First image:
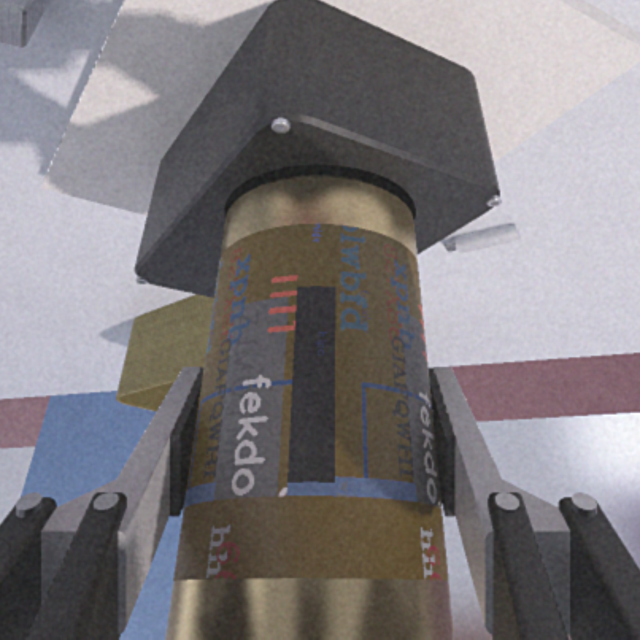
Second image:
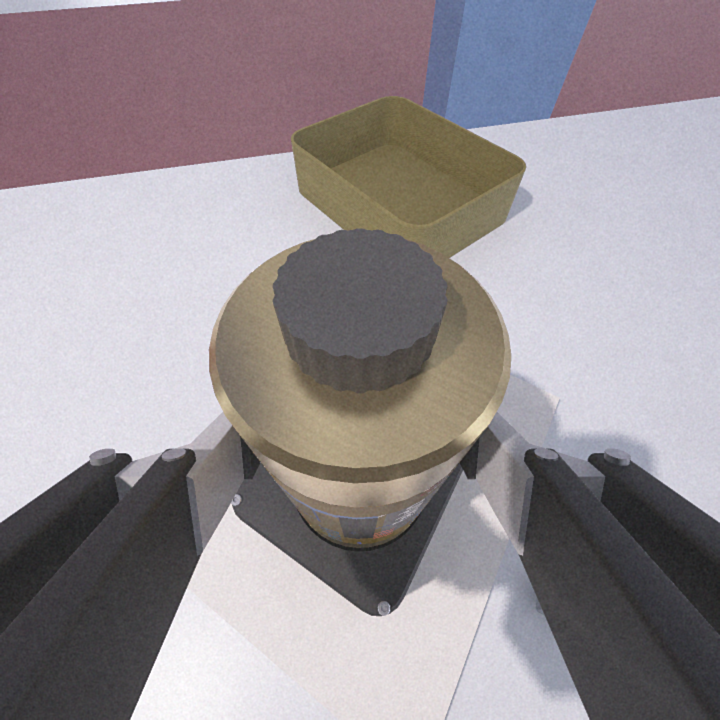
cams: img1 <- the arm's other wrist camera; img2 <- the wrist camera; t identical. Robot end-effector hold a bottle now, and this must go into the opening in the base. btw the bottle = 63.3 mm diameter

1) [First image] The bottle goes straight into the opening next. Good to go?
Yes. It's lined up and straight, so push it straight in.
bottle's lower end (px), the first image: (320, 221)
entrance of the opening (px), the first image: (320, 217)
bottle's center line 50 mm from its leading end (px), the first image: (316, 383)
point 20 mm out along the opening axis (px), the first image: (319, 274)
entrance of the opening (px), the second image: (359, 474)
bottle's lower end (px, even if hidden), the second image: (359, 473)
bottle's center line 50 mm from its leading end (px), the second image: (359, 436)
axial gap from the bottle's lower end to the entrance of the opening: 0.17 cm
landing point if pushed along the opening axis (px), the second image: (360, 474)
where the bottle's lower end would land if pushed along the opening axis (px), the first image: (320, 217)
